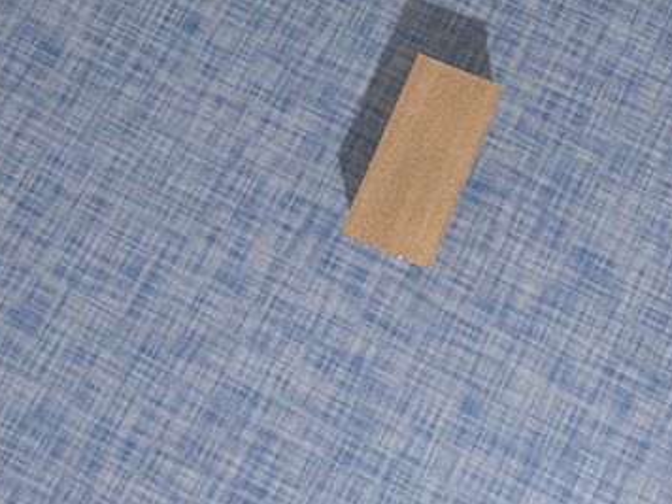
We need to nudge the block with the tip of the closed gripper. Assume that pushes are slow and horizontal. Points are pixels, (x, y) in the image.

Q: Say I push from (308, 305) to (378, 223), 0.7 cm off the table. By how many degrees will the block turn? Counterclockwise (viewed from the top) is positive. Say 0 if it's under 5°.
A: 0
